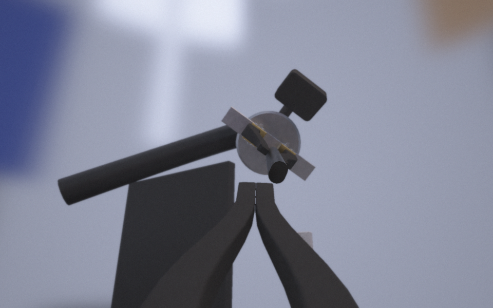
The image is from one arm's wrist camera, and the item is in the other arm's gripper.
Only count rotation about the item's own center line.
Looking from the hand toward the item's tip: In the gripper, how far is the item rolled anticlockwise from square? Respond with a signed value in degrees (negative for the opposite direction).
-13
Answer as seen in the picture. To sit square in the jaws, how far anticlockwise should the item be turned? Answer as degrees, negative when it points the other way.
-13
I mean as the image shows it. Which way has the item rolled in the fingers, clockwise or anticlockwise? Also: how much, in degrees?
13 degrees anticlockwise
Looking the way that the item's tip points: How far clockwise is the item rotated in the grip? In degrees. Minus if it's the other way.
13
